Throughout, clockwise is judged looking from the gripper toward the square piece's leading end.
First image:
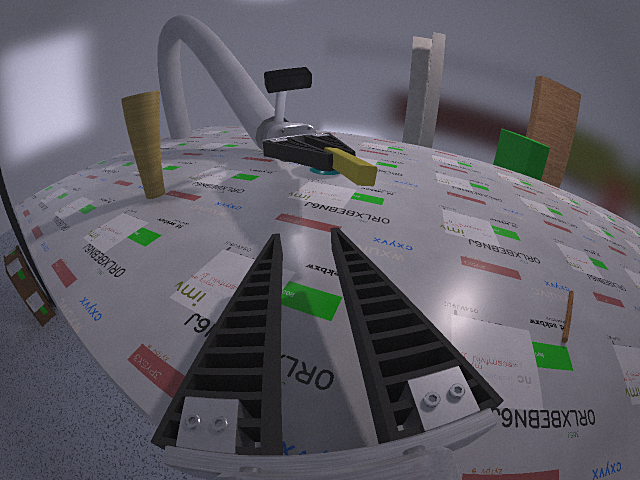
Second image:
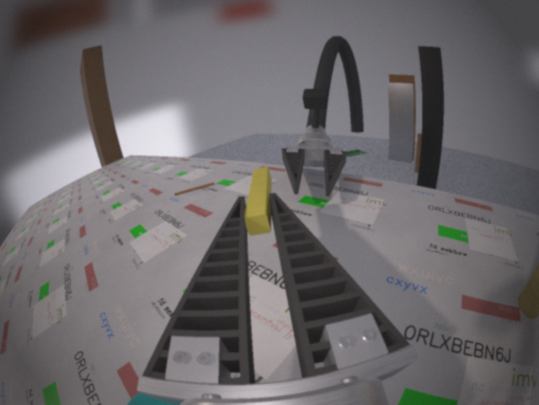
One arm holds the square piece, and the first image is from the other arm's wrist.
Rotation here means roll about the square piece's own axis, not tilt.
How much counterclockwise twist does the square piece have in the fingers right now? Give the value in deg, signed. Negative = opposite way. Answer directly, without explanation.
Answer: 10
